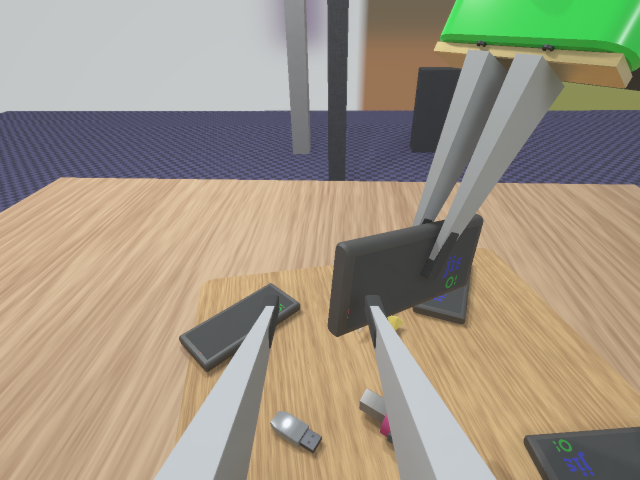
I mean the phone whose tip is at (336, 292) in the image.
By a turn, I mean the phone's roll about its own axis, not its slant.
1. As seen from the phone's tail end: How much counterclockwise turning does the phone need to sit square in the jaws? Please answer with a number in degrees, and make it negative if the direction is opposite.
5

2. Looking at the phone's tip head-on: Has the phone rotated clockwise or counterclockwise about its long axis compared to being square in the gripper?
Counterclockwise
